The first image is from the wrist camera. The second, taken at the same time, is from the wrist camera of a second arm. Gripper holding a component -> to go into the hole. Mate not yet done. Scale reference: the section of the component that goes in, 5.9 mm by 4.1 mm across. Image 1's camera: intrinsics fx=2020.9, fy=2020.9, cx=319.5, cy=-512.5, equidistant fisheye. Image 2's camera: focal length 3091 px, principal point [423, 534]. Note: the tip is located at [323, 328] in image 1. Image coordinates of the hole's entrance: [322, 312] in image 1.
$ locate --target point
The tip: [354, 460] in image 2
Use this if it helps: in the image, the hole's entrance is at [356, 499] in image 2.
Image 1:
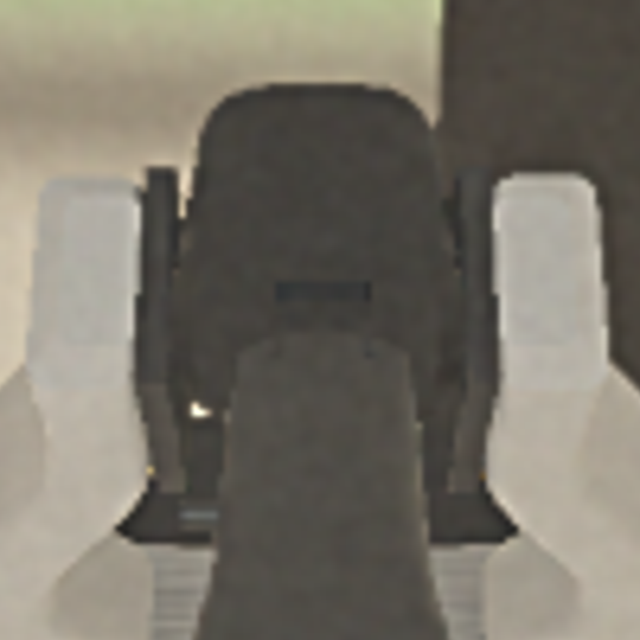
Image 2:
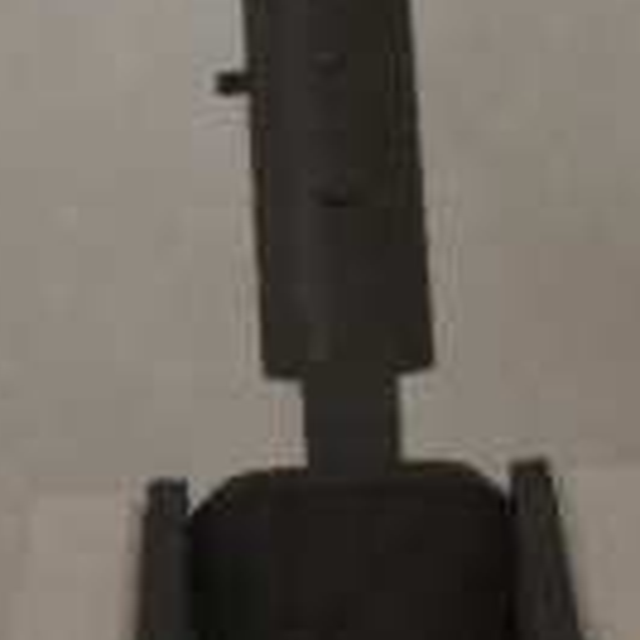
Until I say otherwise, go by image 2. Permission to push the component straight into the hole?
Yes. It's lined up and straight, so guide it straight in.
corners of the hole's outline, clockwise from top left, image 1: [274, 282], [371, 282], [370, 342], [274, 342]
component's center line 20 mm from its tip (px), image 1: [322, 475]
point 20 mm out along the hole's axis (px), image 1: [323, 454]
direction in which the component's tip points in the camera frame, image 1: [0.00, 0.00, 1.00]
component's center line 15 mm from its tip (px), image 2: [340, 226]
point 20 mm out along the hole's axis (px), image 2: [338, 187]
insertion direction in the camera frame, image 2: [0.06, 0.96, -0.26]
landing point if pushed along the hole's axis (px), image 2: [356, 499]
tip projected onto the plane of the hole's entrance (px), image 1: [323, 312]
